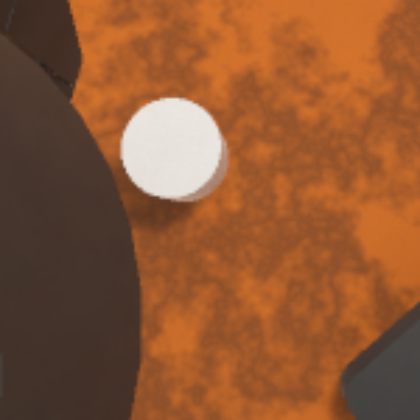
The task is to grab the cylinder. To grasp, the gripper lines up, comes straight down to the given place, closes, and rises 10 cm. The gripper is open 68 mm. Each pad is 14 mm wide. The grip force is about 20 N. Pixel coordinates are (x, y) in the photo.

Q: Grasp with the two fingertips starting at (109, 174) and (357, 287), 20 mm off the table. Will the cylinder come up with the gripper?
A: No
